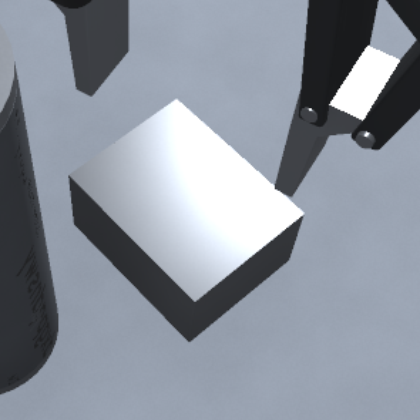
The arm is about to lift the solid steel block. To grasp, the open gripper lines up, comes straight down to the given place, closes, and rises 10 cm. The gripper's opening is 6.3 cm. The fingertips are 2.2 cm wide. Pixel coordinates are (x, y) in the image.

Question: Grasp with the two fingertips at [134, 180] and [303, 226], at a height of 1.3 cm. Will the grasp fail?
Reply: Yes.
